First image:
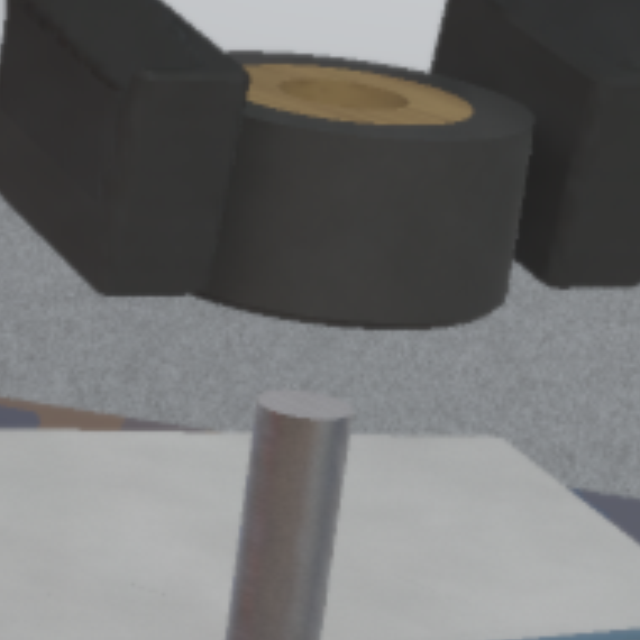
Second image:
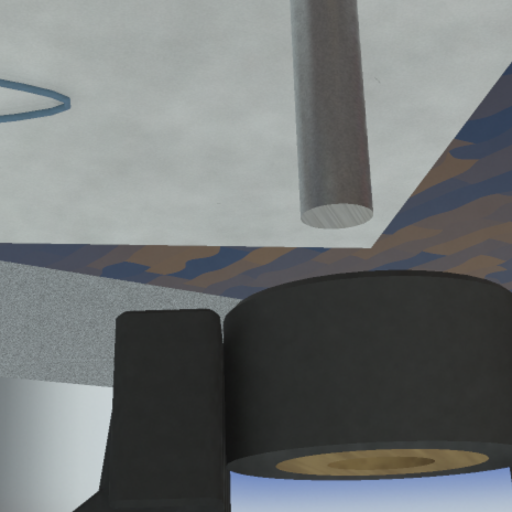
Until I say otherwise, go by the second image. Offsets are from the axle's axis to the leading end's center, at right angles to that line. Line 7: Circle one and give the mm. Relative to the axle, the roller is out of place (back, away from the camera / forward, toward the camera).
Forward, toward the camera, 3.0 mm
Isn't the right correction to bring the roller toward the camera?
No
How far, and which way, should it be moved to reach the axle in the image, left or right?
2.8 mm left
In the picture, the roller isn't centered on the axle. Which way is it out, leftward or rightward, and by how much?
Rightward, 2.8 mm
